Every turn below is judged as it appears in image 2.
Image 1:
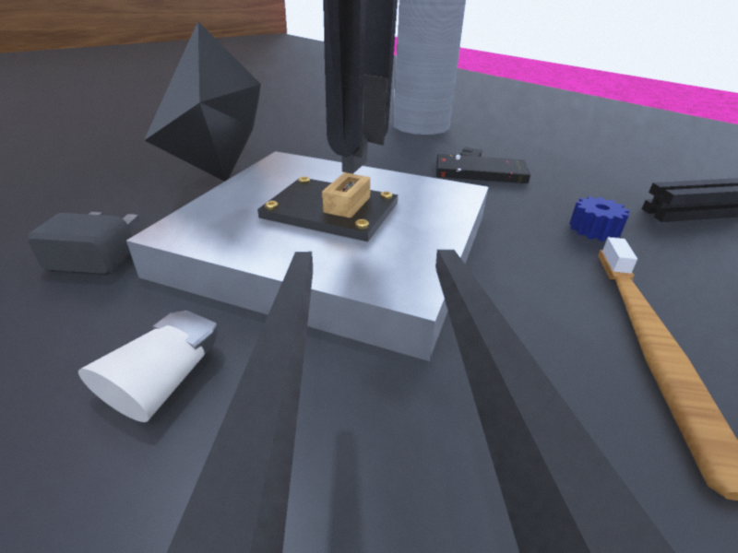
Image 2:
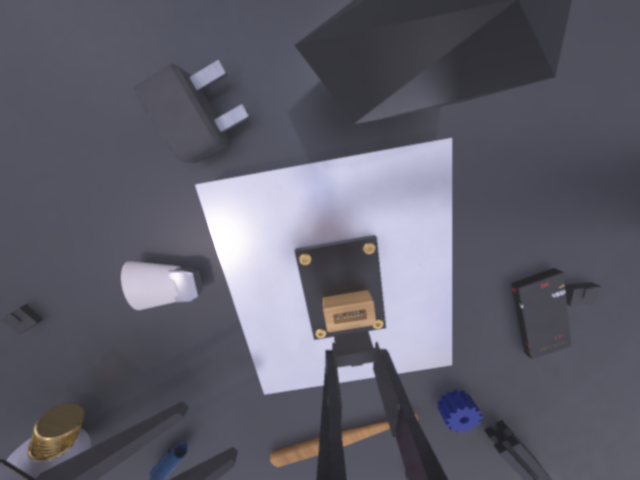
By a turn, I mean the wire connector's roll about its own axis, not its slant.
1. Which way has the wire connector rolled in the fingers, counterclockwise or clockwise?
counterclockwise
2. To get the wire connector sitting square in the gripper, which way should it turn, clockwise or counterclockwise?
clockwise
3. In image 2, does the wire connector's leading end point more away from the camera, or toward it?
away
